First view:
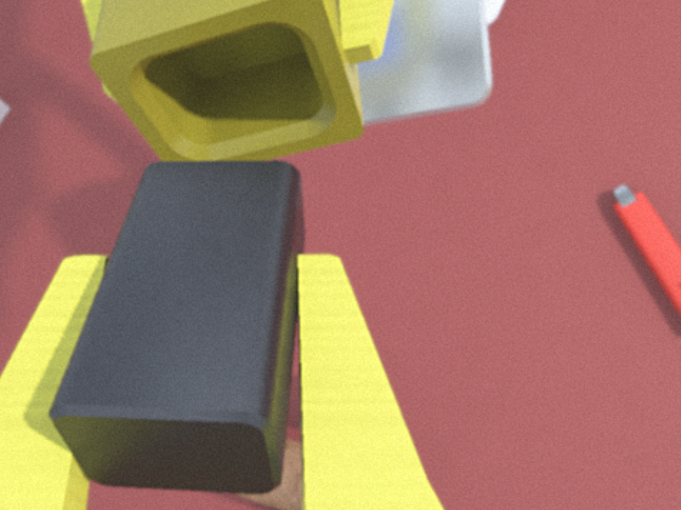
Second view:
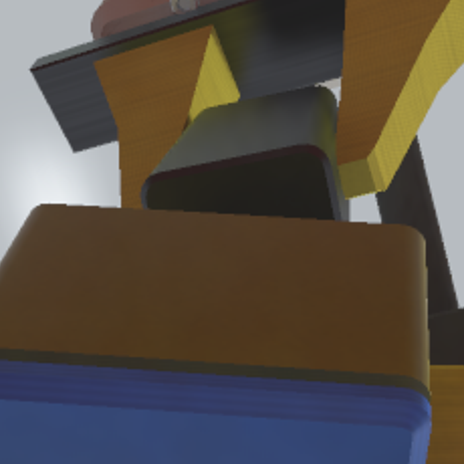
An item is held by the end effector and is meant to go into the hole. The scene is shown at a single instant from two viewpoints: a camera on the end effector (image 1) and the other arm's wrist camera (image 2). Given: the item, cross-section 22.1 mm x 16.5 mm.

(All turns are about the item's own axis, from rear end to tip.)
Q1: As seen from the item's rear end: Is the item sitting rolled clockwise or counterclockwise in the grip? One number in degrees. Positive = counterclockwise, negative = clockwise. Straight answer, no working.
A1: 4.8
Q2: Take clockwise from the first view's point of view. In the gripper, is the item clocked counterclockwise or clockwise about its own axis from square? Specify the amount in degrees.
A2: counterclockwise, 4.8 degrees
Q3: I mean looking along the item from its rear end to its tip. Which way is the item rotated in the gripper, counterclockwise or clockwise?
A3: counterclockwise
